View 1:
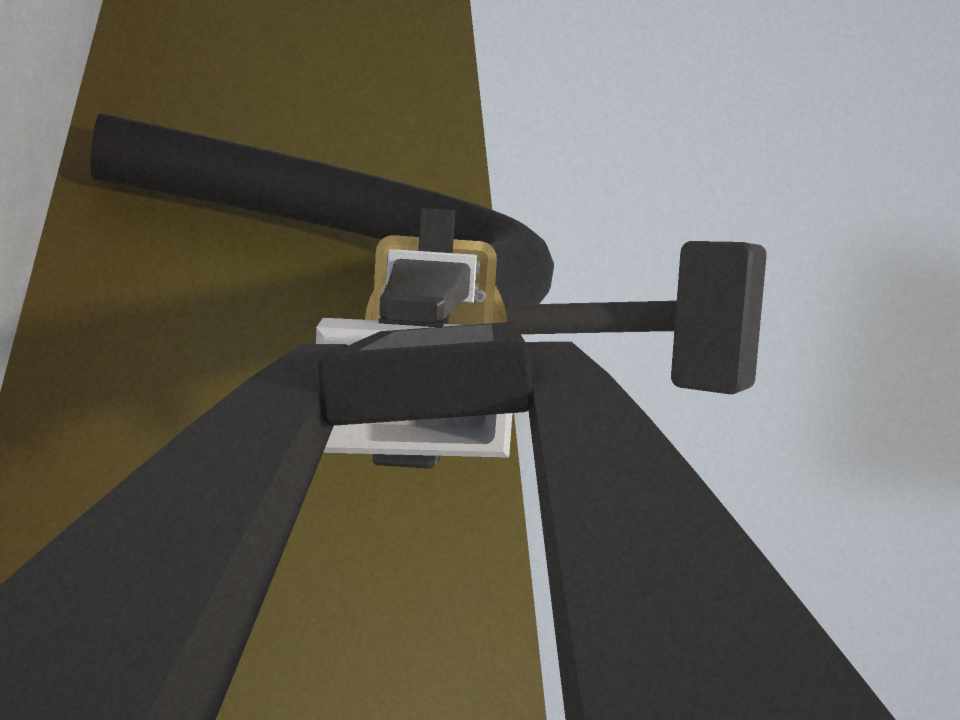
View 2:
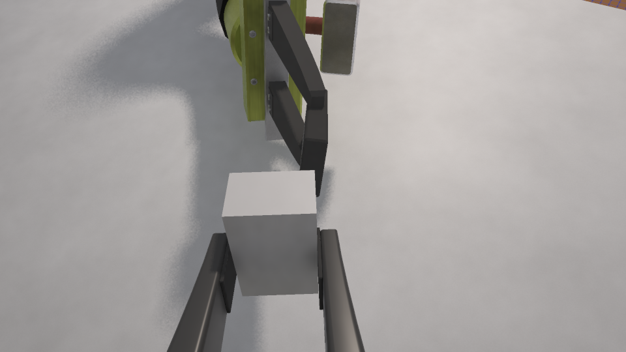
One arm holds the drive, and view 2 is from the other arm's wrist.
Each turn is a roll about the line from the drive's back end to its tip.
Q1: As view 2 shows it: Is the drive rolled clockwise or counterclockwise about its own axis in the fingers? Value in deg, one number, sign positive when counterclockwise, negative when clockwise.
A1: -3.5
